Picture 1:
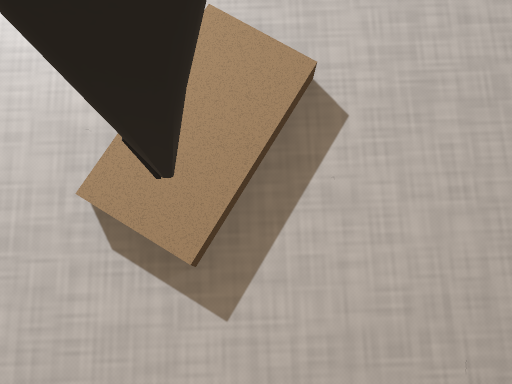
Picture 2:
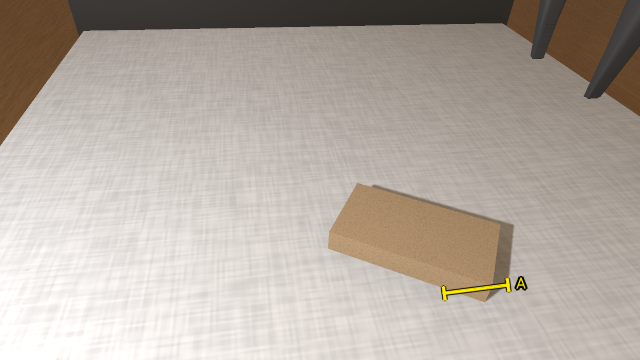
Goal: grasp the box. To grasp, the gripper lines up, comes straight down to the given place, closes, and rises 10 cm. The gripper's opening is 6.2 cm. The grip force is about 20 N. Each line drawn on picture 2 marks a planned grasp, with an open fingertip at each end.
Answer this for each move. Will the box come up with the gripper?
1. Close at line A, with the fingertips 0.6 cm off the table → No
